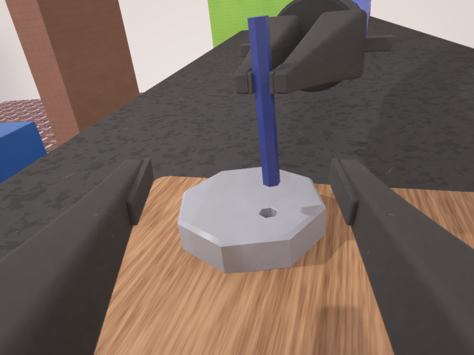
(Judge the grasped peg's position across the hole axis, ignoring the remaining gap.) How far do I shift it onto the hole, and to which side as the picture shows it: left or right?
2.6 mm to the left
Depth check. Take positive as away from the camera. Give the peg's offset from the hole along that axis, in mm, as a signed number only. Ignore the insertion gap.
-2.2
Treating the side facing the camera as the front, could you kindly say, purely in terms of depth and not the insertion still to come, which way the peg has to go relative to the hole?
Toward the back
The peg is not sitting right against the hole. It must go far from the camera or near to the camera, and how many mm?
Far from the camera, by 2.2 mm.
